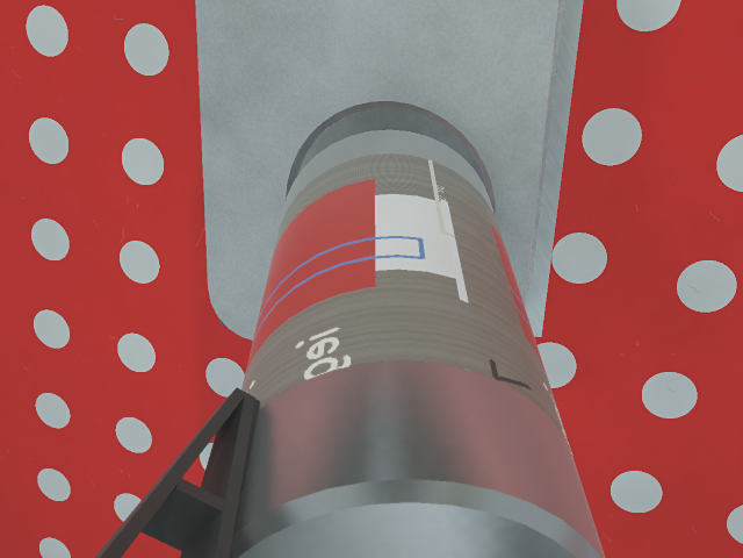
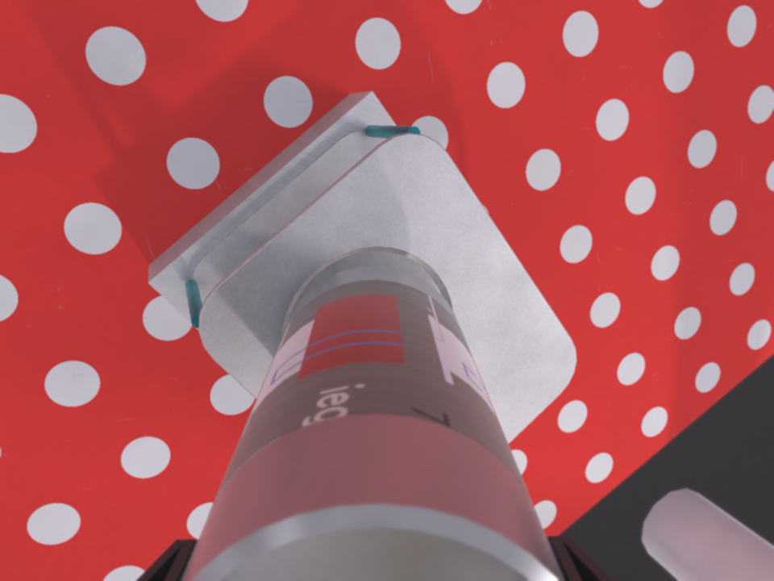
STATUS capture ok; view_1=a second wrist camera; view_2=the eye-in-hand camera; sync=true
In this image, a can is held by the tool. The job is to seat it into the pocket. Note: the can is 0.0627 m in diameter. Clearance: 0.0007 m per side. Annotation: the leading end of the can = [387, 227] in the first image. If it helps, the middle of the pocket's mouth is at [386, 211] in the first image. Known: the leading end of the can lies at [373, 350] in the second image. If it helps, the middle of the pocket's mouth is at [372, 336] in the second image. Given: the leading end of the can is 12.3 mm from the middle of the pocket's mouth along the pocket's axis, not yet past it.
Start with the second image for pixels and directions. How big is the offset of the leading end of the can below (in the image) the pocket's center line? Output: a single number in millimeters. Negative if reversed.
0.7

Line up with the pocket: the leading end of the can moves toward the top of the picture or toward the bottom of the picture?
Up

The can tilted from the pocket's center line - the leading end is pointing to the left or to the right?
Right

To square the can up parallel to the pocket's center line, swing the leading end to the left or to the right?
Left
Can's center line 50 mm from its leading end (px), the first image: [391, 322]
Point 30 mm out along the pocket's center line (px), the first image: [360, 236]
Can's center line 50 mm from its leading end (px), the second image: [373, 420]
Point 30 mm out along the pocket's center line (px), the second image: [401, 366]
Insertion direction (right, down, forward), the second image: [-0.35, -0.26, 0.90]
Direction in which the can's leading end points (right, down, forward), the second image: [-0.02, -0.28, 0.96]
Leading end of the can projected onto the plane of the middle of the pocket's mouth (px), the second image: [362, 339]
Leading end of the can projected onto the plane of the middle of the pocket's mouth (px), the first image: [396, 217]
